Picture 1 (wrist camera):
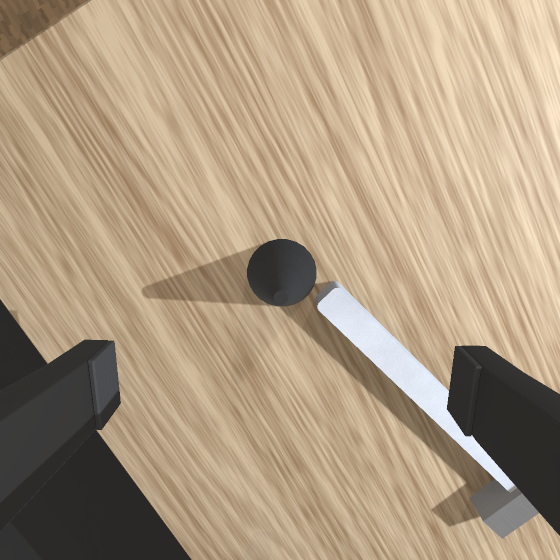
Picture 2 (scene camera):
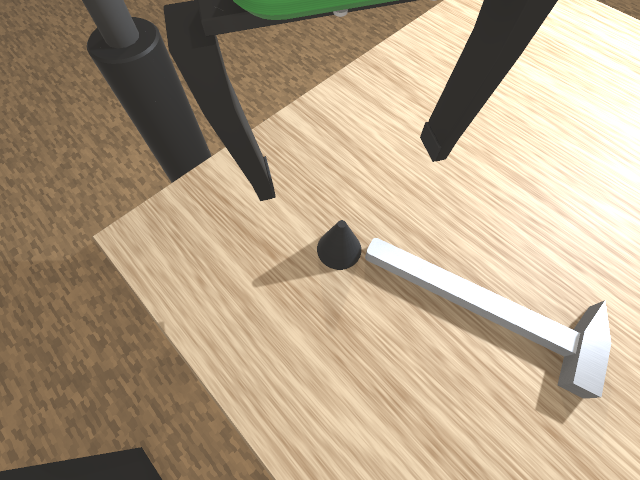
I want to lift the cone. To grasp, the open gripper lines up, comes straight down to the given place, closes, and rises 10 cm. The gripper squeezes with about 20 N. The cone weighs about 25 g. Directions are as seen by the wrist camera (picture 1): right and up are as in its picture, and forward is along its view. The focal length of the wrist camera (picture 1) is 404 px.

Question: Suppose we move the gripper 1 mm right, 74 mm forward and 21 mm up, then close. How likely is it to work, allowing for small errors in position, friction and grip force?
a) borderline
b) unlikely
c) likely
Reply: a
